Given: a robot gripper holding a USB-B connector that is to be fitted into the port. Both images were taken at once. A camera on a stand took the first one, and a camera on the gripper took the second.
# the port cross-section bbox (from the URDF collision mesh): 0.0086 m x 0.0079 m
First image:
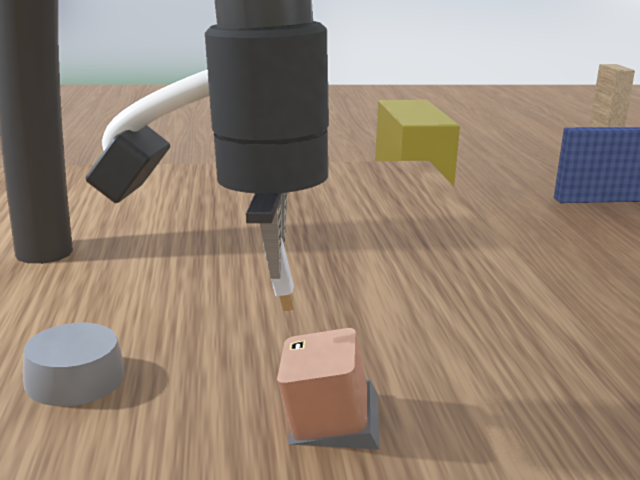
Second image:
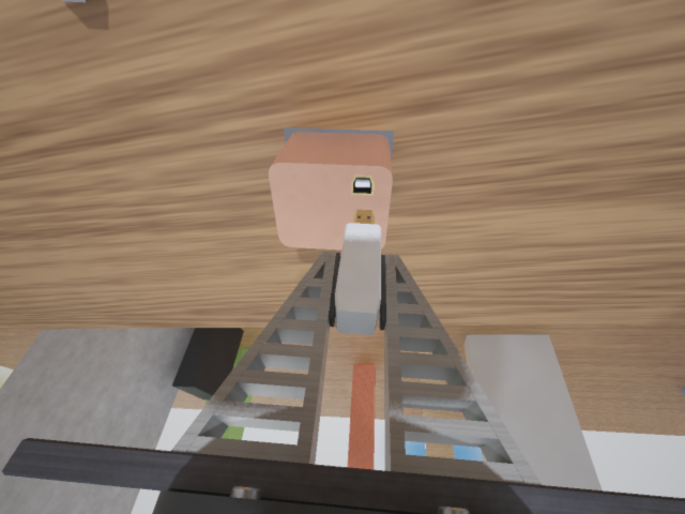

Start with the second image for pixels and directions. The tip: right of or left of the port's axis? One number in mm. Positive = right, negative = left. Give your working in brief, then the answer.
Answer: Tip at (364, 217), port at (362, 185)
Gap along the axis ≈ 26.5 mm
Pushed straight in, it lands at (365, 186)
Its miss has a component of 3.3 px right
Scale that way ≈ 2.22 px/mm
Offset = 3.3 / 2.22 = 1.5 mm
=> +1.5
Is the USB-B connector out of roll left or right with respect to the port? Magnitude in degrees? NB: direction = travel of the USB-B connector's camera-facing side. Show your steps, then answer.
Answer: Across its tip, its midline runs from (353, 217) to (374, 218)
Matched to the port, that would run from (353, 217) to (374, 218)
So it's rolled about 0°
=> 0°
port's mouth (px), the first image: (297, 345)
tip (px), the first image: (289, 308)
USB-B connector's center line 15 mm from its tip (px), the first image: (283, 287)
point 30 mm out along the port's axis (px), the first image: (287, 304)
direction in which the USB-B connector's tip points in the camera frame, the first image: [0.21, 0.91, 0.37]
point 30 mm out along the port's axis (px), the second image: (359, 221)
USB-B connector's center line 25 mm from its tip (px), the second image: (360, 259)
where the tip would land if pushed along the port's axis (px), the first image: (297, 344)
